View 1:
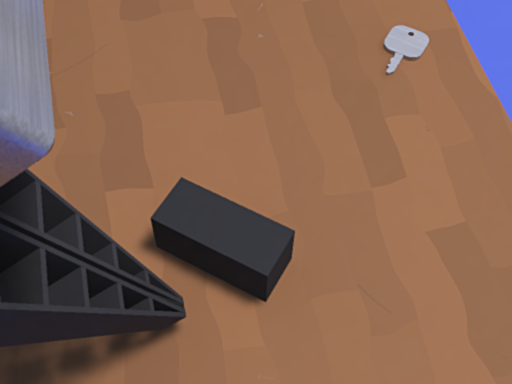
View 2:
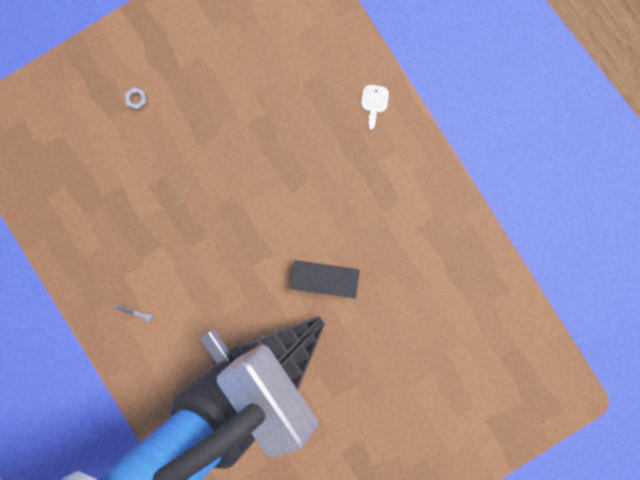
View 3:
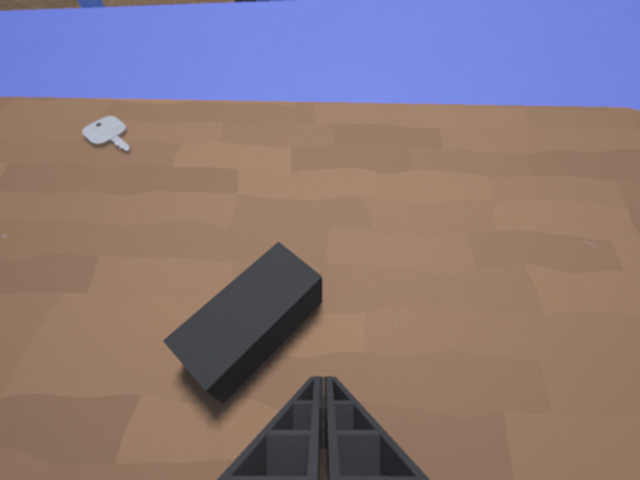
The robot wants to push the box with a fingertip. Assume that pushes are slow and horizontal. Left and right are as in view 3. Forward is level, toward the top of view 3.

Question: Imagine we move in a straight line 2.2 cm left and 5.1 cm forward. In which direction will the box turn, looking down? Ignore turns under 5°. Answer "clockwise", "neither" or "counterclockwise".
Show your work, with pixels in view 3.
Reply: The push goes from [323, 393] to [278, 281].
In view 3, it goes mostly up.
The center of mass is at [252, 319].
The push's line passes right of the center of mass.
Pushing up, right of the center of mass, turns it counterclockwise.
Answer: counterclockwise
